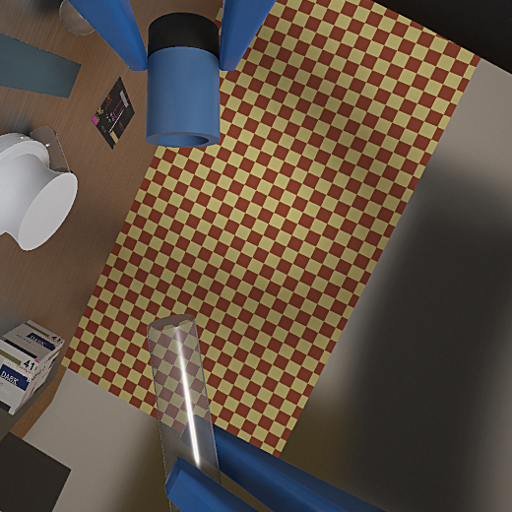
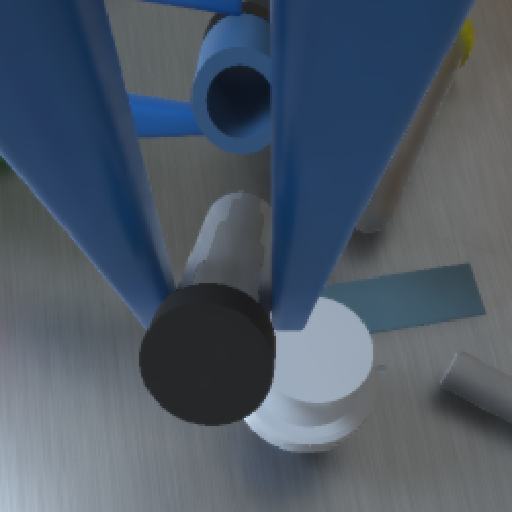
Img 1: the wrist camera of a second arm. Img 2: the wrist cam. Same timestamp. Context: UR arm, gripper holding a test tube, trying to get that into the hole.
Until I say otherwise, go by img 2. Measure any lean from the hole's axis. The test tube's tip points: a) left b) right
b
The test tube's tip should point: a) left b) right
a
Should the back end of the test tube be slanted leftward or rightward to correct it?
It should be slanted rightward.
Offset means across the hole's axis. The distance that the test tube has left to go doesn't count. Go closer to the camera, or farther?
Closer.
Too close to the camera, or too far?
Too far.
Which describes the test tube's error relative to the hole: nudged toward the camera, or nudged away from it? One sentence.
It's nudged away from the camera.
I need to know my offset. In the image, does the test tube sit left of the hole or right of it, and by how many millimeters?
Right of it, 3.1 mm
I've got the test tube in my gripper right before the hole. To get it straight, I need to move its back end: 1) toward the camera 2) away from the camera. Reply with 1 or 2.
2
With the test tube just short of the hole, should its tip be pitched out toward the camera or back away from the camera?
Out toward the camera
